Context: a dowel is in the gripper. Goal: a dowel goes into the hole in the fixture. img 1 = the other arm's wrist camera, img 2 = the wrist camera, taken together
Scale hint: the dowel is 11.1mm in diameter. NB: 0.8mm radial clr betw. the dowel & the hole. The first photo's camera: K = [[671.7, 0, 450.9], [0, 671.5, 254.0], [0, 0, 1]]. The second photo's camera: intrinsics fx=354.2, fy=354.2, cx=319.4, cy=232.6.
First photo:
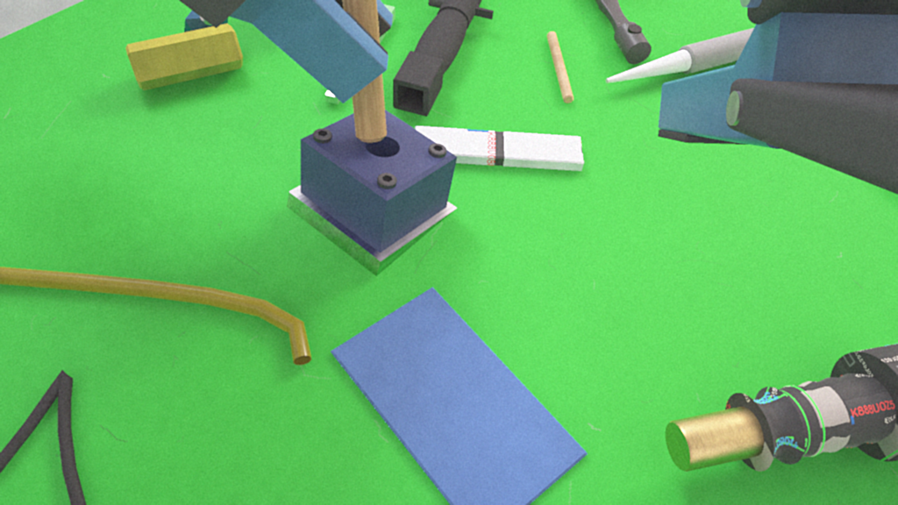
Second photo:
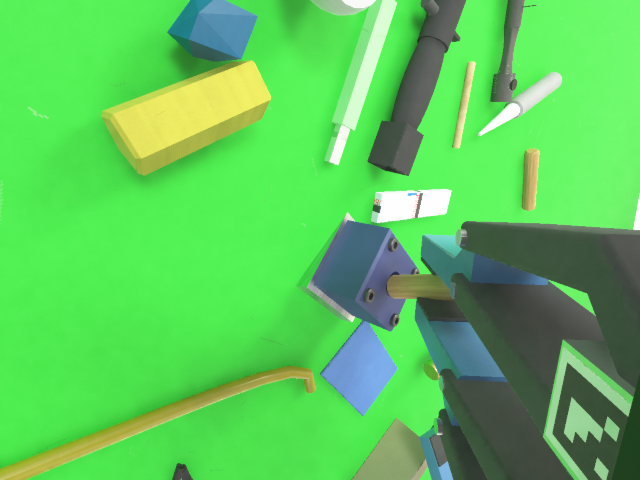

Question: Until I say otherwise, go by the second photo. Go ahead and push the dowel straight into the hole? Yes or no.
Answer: No. Swing the dowel's tail end 13° down in the image and 18° farther from the camera, pivoting on its leading end. Move the dowel 1.3 mm up in the image and 4.0 mm farther from the camera. Then slide it straight in.
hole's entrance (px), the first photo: (382, 146)
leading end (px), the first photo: (371, 138)
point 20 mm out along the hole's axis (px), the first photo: (387, 99)
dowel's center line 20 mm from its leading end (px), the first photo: (366, 83)
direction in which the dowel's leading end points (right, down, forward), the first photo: [0.03, 0.89, 0.46]
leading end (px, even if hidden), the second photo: (392, 286)
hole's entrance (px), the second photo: (393, 284)
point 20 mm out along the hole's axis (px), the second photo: (431, 295)
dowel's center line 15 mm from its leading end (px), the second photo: (417, 286)
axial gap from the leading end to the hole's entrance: 2.3 mm
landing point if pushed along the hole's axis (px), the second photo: (388, 285)
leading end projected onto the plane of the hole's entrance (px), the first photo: (371, 144)
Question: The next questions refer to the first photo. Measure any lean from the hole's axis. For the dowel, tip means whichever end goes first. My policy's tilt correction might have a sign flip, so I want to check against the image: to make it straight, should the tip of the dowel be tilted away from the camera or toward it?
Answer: The tip should be tilted away from the camera.
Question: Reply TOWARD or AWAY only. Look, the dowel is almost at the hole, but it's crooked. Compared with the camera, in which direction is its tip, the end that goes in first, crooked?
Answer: TOWARD
